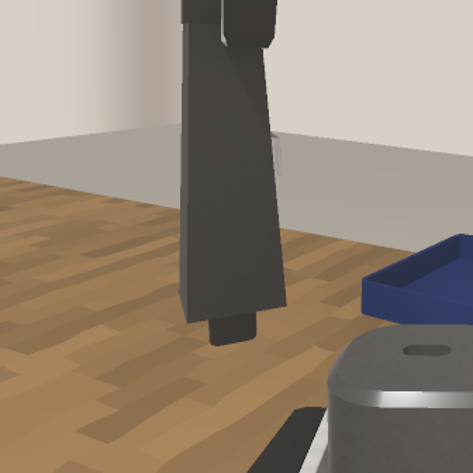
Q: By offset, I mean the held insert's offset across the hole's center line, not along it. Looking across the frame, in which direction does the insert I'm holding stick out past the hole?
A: To the left.

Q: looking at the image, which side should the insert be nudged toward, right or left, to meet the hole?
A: right

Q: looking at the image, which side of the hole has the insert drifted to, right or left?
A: left

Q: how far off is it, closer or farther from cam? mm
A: farther, 8.5 mm

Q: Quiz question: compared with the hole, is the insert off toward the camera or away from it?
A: Away from it

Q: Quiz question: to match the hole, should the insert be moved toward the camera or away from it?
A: Toward it

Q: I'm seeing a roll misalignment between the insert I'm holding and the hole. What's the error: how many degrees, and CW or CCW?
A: 30° CCW

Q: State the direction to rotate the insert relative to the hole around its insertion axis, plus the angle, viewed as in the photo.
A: clockwise, 30°
